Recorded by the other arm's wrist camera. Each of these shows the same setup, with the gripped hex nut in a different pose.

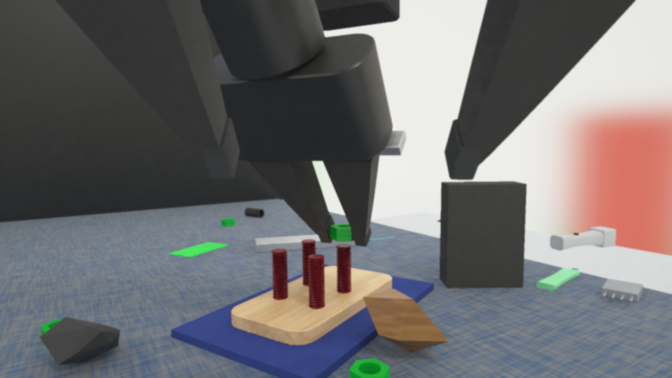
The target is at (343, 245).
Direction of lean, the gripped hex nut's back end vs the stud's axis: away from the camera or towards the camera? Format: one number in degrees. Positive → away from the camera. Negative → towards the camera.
0.0
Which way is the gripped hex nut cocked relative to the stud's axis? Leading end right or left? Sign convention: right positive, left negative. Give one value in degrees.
0.0
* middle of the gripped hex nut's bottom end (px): (344, 238)
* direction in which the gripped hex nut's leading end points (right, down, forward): [0.01, 0.99, 0.10]

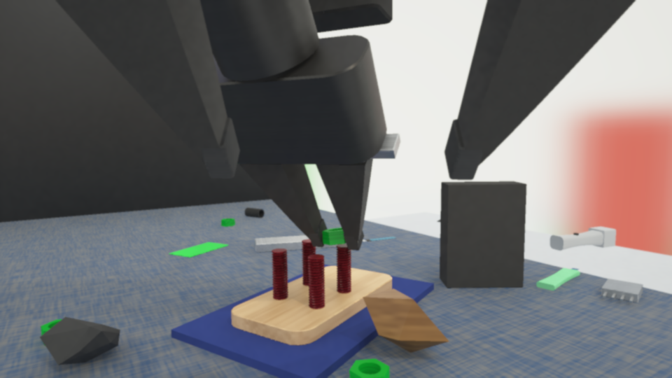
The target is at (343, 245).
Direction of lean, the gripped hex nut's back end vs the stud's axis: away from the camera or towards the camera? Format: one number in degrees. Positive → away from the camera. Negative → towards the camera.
4.1
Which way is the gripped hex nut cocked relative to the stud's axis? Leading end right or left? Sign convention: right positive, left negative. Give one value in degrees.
6.1
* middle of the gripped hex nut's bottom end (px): (337, 242)
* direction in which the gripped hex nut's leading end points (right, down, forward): [0.12, 0.99, 0.03]

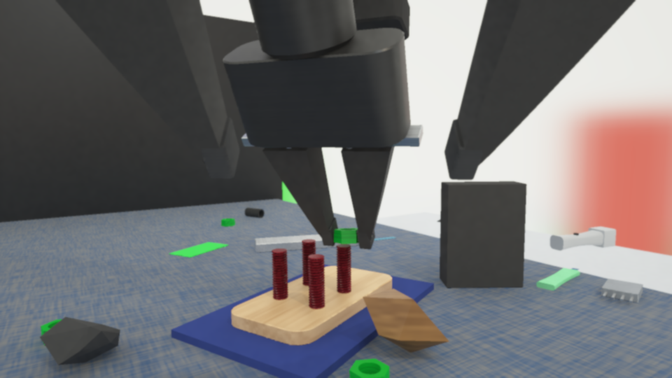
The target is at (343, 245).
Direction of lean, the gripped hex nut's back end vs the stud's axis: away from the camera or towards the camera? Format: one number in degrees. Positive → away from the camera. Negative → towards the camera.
6.2
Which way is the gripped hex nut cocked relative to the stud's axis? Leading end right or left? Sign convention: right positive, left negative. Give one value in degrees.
1.1
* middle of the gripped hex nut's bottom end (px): (348, 242)
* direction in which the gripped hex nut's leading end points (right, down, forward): [0.03, 1.00, 0.00]

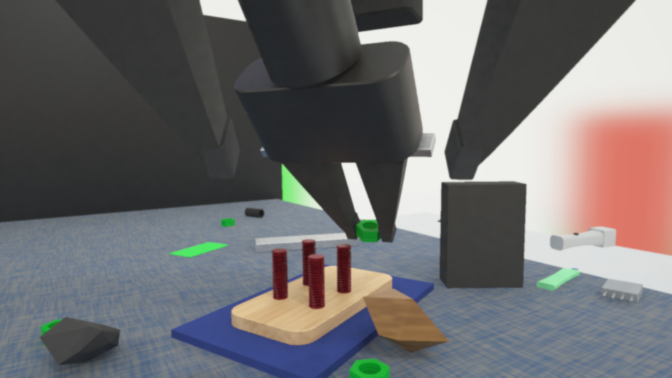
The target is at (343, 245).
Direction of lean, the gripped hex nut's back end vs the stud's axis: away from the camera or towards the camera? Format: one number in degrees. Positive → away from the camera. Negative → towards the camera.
-19.6
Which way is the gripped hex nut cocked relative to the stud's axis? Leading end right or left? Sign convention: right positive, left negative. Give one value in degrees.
-1.9
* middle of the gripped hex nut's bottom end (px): (369, 236)
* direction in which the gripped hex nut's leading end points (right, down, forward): [-0.01, 0.90, 0.43]

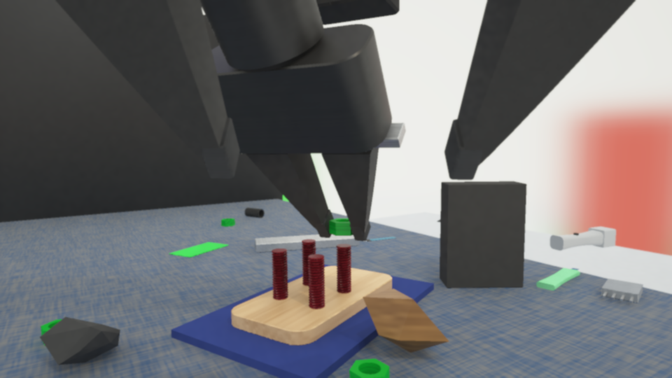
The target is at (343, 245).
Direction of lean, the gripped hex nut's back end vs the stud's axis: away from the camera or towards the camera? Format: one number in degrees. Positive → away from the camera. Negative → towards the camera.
0.0
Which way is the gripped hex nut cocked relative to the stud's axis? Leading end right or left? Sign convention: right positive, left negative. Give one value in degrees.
0.0
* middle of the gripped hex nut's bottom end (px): (343, 233)
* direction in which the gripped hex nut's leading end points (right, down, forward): [0.01, 0.99, 0.10]

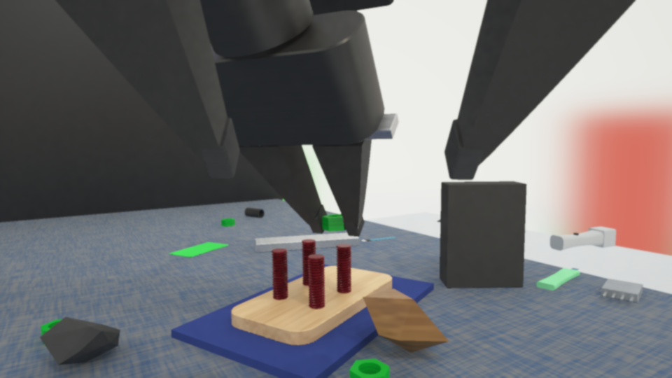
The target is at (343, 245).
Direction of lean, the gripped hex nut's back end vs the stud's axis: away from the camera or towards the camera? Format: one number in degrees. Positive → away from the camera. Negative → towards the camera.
1.5
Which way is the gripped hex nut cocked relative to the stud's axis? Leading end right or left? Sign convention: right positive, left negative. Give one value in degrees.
3.3
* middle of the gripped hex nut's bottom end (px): (337, 228)
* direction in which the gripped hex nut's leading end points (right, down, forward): [0.07, 0.99, 0.08]

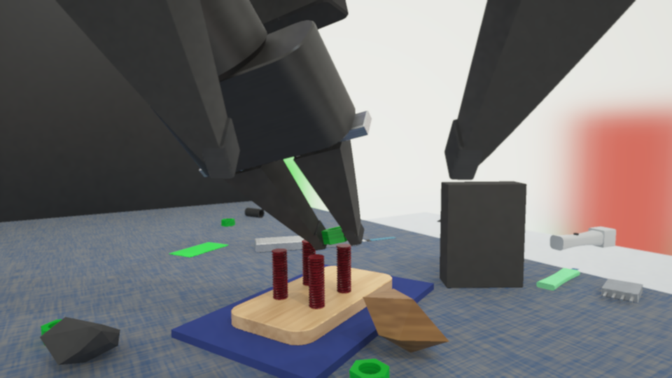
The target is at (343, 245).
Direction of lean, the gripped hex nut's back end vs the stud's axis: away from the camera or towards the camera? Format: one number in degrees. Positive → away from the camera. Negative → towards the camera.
4.8
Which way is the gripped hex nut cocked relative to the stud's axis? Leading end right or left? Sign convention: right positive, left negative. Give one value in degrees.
11.6
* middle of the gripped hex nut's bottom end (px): (338, 241)
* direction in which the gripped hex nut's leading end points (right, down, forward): [0.21, 0.98, 0.02]

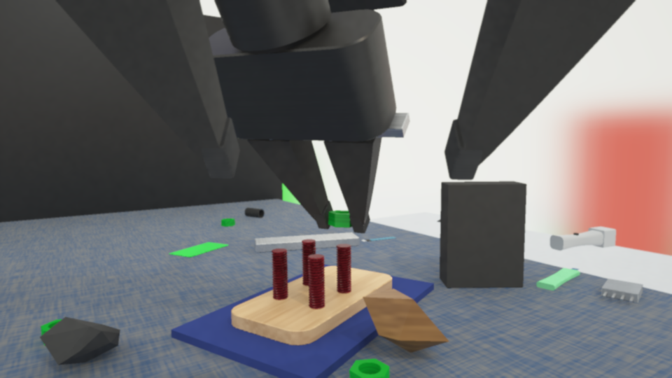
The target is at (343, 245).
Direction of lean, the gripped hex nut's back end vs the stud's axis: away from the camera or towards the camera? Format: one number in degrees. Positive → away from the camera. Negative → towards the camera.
0.0
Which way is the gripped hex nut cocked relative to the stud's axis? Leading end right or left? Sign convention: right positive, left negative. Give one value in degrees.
-2.0
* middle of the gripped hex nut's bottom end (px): (342, 225)
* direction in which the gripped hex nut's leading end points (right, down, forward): [-0.03, 0.99, 0.11]
